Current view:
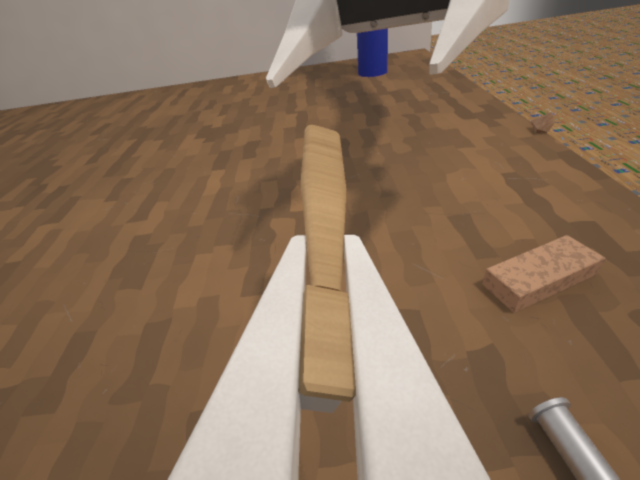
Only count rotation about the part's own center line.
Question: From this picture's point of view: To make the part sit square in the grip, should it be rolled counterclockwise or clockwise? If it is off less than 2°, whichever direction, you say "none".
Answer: counterclockwise
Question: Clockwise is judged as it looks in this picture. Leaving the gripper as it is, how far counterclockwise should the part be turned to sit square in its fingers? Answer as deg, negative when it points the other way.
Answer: 18
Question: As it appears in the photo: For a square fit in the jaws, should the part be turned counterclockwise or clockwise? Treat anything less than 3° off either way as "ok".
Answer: counterclockwise
